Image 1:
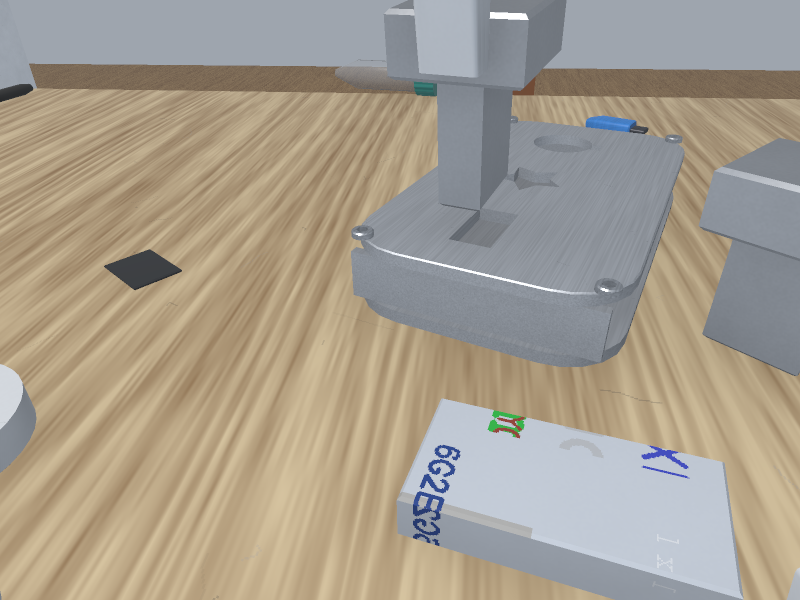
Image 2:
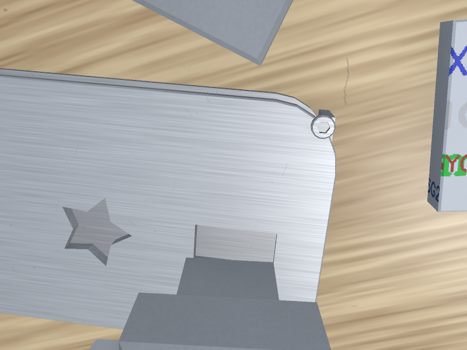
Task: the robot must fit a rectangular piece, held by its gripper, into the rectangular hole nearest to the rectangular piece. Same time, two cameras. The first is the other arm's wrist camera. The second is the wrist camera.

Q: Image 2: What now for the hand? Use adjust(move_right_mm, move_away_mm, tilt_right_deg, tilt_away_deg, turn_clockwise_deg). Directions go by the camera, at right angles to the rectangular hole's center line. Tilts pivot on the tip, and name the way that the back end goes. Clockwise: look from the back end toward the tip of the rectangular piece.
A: adjust(-0.2, -3.9, -5, 1, 2)
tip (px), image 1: (474, 191)
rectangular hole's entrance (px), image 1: (485, 226)
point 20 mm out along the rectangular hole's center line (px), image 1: (489, 157)
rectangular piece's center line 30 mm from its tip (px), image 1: (477, 80)
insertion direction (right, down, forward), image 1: [0.02, 0.84, 0.54]
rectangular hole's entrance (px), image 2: (234, 248)
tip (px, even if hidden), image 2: (228, 277)
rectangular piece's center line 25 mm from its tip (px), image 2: (225, 338)
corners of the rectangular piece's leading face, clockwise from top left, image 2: (189, 259), (269, 263), (266, 294), (189, 290)
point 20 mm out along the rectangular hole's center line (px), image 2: (226, 284)
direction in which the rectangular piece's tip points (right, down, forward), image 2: [0.02, -0.29, 0.96]
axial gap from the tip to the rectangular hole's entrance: 10 mm
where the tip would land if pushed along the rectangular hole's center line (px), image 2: (232, 259)
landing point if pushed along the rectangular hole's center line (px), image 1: (472, 223)
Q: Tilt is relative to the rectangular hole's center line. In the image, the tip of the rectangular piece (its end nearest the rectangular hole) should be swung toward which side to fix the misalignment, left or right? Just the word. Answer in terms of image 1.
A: left
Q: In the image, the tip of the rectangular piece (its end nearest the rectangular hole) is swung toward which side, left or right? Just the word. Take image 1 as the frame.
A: right
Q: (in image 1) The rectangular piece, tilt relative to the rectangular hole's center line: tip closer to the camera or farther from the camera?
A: farther
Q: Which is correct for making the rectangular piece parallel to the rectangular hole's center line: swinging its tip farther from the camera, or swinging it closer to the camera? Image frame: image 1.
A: closer
